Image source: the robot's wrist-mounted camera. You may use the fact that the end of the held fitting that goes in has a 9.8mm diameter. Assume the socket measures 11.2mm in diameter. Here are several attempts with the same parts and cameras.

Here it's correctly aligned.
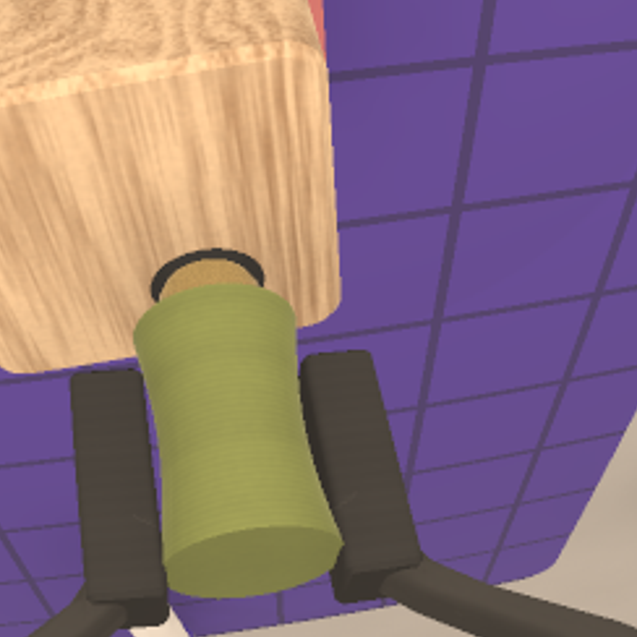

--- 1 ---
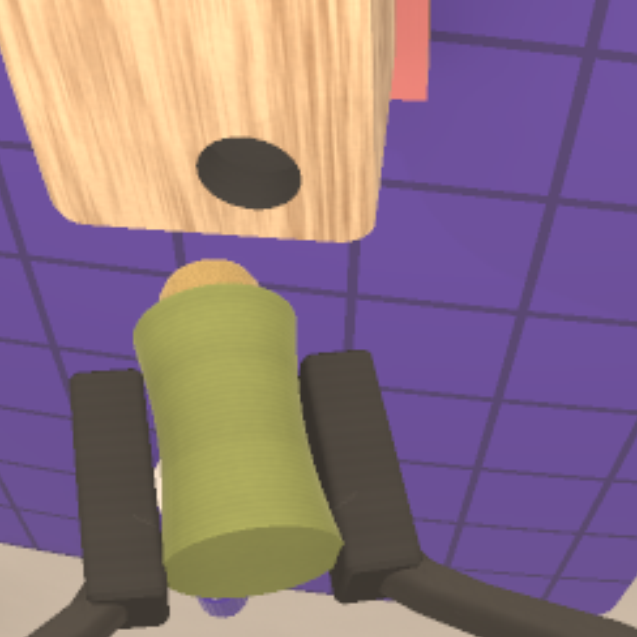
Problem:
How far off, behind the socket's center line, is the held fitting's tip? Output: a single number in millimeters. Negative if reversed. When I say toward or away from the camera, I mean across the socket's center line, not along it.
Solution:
0.9
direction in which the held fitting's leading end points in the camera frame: [-0.18, -0.75, 0.64]

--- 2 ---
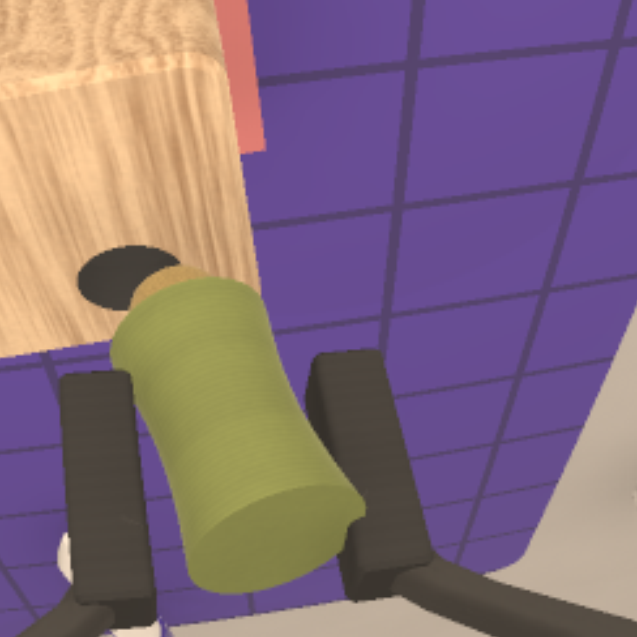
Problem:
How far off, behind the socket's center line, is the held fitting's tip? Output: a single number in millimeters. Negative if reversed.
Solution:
-3.7
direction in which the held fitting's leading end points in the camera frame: [-0.38, -0.63, 0.68]

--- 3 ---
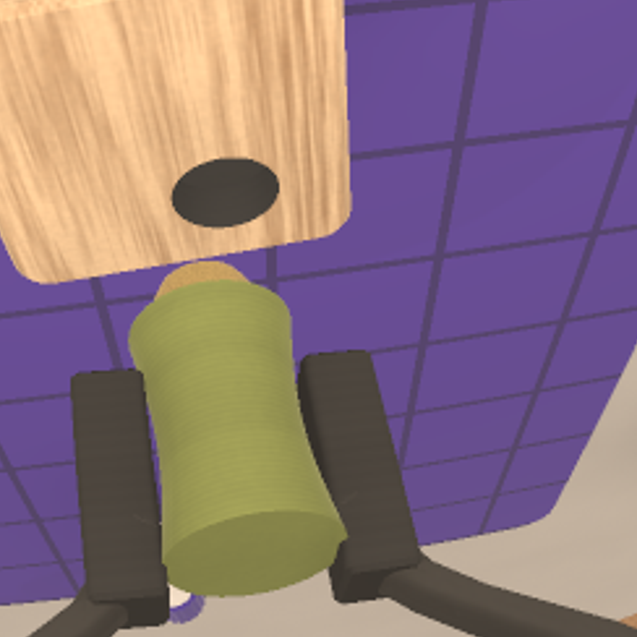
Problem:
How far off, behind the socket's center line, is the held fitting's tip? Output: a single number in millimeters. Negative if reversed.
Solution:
1.2
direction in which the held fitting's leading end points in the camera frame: [-0.21, -0.70, 0.68]

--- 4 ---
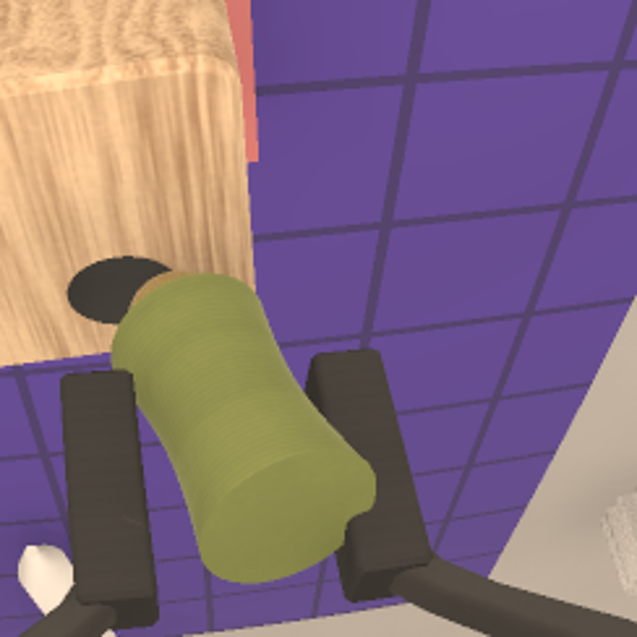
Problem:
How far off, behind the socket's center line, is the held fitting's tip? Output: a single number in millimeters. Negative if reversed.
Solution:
0.9
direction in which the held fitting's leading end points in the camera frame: [-0.42, -0.52, 0.74]
